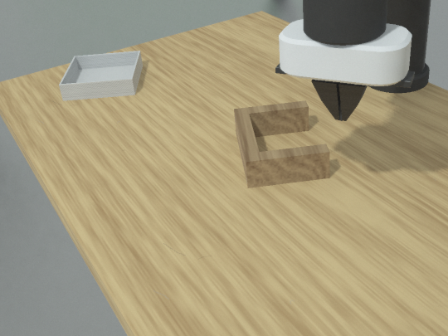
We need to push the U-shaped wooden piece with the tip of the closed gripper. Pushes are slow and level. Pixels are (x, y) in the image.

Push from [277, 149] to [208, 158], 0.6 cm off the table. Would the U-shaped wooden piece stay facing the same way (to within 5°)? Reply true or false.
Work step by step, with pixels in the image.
In the image, it goes mostly left.
The center of mass is at [268, 142]. Projected to the push's height, it's at [268, 150].
The push's line passes through the center of mass.
Pushing left, through the center of mass, slides it with almost no turn.
Answer: true
